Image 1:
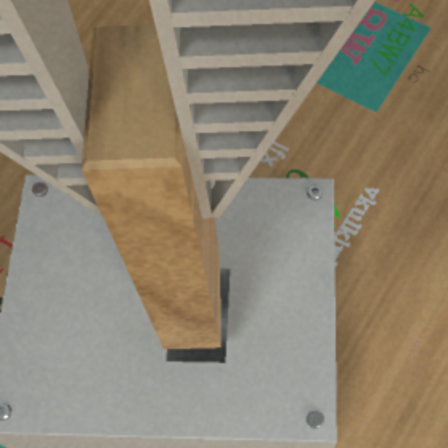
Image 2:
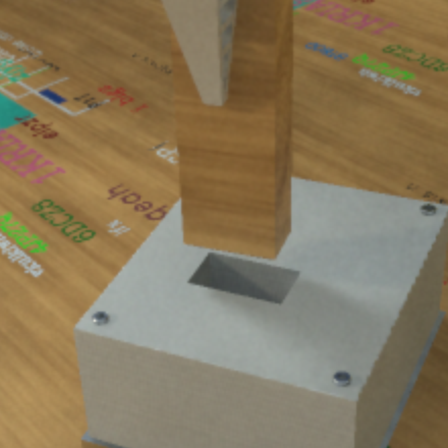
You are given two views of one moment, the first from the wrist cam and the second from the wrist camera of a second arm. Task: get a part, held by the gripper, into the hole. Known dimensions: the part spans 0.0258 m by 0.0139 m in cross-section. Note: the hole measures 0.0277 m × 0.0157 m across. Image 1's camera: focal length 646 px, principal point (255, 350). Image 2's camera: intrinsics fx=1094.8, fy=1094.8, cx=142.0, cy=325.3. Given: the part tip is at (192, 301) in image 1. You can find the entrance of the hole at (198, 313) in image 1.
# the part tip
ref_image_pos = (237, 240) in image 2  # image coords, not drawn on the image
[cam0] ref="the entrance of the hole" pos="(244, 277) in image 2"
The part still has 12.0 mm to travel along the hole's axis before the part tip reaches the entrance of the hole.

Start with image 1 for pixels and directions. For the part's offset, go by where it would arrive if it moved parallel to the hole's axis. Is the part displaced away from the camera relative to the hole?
No
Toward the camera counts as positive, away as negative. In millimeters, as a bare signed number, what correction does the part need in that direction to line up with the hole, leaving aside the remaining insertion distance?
-1.6
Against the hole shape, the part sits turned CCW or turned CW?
CCW
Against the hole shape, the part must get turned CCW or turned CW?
CW
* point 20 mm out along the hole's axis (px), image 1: (190, 281)
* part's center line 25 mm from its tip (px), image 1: (179, 253)
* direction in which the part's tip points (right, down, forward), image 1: [0.02, 0.34, 0.94]
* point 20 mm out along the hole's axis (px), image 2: (242, 216)
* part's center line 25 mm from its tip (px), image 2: (235, 159)
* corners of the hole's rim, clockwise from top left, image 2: (209, 252), (301, 271), (281, 304), (186, 282)
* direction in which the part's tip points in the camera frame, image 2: [0.08, 0.78, 0.62]
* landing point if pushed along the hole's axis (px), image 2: (238, 275)
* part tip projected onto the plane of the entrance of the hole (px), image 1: (198, 319)
